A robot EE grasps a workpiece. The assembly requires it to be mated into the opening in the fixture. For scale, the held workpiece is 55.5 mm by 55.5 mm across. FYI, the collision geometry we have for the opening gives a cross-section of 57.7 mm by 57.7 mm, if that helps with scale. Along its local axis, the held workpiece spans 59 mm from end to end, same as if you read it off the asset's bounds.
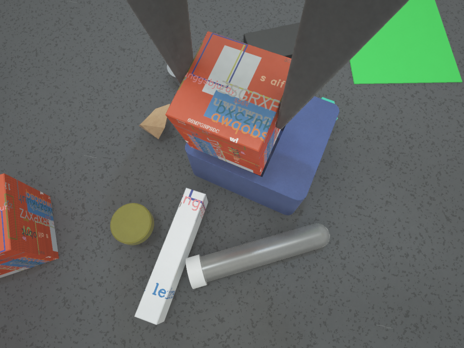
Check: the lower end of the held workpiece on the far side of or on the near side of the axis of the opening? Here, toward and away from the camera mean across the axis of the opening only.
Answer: Near side

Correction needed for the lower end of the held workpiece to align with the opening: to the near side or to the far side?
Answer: Far side

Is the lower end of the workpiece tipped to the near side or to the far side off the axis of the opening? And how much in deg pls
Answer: Far side, 8°

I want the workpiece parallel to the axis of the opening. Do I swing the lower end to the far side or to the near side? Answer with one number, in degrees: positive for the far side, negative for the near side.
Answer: -8

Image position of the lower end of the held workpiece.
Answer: (240, 127)

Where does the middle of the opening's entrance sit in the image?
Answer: (242, 130)

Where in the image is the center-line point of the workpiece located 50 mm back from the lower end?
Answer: (233, 95)

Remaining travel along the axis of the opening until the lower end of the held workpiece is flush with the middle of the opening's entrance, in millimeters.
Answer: 13.7 mm

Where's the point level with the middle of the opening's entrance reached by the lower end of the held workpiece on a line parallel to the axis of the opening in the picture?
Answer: (239, 135)

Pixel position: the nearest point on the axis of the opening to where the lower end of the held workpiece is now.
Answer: (242, 121)
